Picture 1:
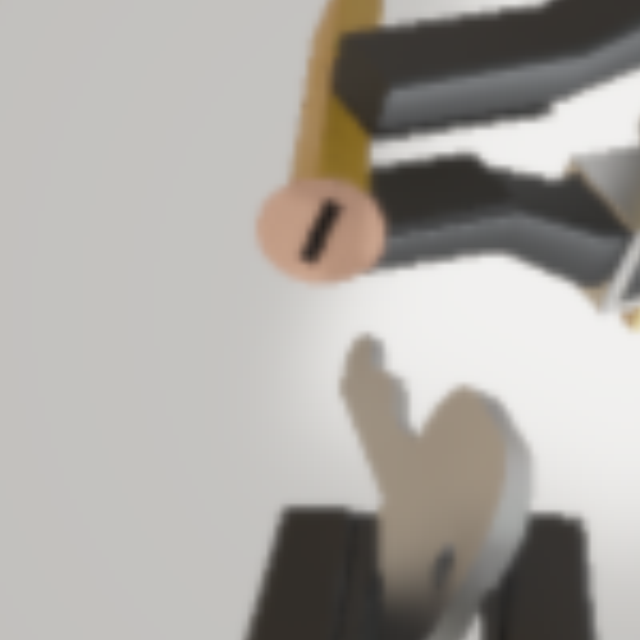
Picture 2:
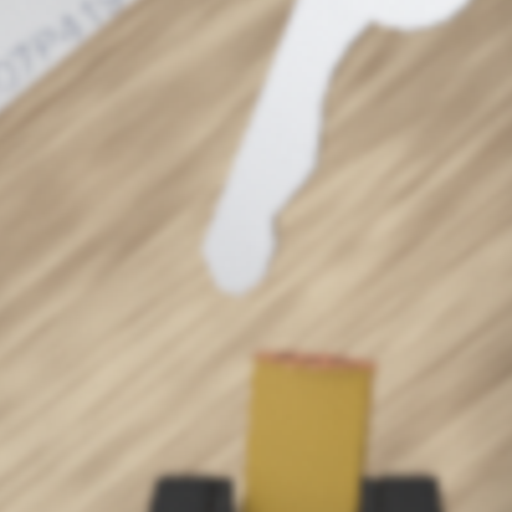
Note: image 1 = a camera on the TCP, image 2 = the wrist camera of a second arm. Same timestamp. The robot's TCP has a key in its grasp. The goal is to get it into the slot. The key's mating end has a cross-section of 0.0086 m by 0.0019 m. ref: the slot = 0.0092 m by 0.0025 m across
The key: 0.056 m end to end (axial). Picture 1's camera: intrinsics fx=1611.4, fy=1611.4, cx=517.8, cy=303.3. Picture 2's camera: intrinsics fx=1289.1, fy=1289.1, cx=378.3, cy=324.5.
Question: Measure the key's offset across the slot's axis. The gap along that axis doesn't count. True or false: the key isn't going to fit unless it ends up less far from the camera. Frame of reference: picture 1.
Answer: True

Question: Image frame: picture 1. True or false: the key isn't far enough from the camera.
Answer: False

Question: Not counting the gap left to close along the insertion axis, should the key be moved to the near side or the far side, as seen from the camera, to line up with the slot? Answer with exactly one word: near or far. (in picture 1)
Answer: near

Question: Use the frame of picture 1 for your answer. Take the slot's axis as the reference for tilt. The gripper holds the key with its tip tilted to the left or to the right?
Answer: The tip is tilted to the left.

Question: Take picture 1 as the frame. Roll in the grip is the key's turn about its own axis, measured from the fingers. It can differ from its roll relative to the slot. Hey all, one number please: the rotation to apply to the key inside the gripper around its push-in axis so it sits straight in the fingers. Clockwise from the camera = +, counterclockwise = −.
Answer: -28°

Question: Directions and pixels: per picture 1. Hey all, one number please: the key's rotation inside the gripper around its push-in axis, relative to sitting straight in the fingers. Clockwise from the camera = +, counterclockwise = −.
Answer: 28°

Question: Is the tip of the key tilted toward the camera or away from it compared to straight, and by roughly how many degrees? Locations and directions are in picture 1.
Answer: Away from the camera, 16°

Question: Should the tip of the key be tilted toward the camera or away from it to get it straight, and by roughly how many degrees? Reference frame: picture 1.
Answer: Toward the camera, 16°

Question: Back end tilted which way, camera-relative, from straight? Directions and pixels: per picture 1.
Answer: Toward the camera.

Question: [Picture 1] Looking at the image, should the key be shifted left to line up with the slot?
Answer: Yes

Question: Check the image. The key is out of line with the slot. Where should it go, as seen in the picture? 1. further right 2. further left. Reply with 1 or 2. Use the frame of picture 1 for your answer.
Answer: 2
